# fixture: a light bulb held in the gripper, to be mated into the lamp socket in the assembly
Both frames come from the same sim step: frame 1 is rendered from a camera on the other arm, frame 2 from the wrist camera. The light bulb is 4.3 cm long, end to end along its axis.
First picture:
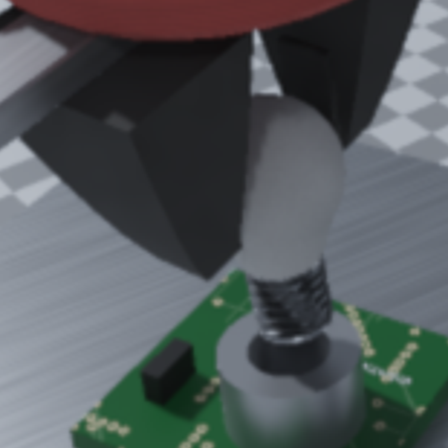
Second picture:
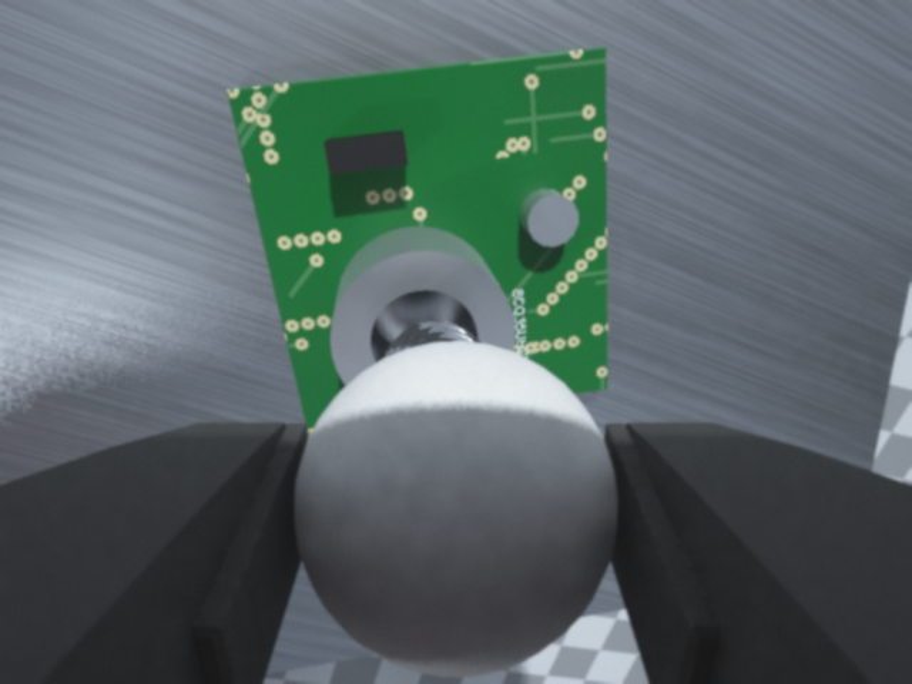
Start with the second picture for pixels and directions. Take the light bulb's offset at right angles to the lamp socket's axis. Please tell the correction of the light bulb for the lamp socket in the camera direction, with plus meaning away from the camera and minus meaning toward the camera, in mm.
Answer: -1.5 mm

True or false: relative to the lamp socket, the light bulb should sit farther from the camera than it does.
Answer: False

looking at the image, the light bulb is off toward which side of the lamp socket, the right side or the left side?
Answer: the right side

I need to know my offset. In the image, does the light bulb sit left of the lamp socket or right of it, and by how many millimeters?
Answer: Right of it, 0.6 mm

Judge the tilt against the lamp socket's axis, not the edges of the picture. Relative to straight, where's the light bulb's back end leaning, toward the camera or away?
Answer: It's leaning toward the camera.
